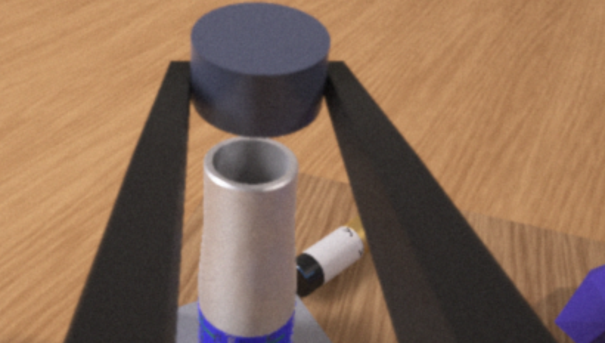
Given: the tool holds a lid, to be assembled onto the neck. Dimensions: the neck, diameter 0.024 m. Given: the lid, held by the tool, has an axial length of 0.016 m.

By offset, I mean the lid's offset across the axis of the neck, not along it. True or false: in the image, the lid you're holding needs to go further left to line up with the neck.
True
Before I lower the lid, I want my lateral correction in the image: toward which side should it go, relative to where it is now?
The left.
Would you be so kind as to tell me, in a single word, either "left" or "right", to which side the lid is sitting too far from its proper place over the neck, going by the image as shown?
right
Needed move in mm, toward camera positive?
-5 mm
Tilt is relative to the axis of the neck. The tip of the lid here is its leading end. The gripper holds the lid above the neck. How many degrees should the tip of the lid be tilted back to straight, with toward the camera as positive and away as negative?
+7°
